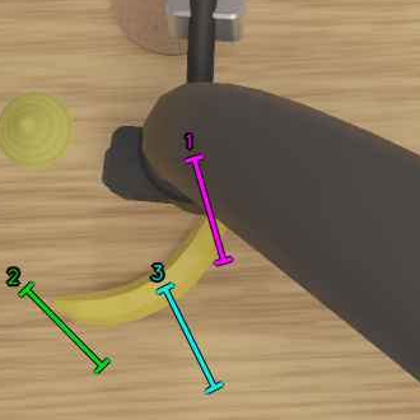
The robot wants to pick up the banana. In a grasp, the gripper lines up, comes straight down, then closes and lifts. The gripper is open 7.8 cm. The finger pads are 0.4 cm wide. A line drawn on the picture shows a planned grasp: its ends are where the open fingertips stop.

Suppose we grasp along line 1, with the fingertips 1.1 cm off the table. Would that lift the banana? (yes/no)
no
